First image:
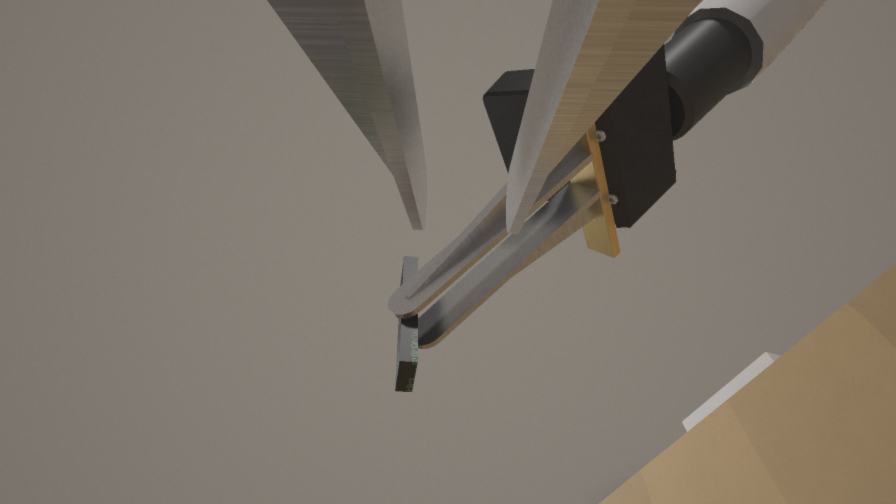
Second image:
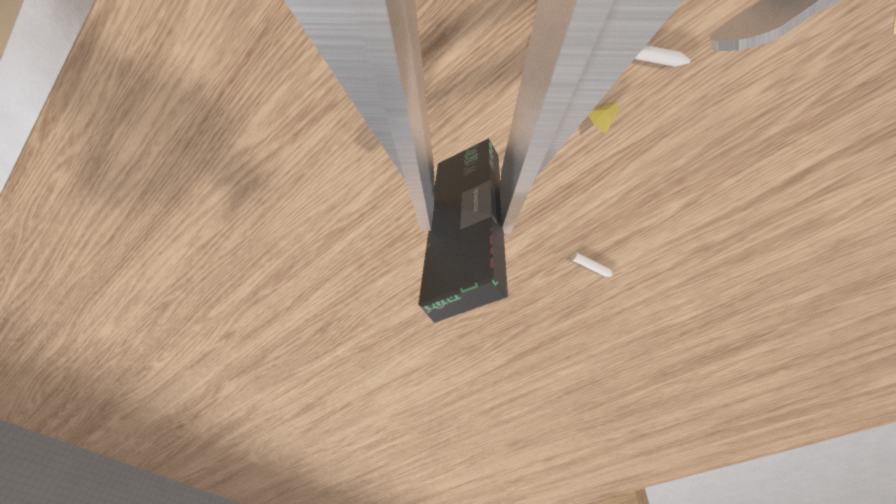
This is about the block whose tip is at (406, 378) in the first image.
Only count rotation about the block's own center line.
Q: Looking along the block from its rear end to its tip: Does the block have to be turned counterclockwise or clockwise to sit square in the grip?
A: clockwise
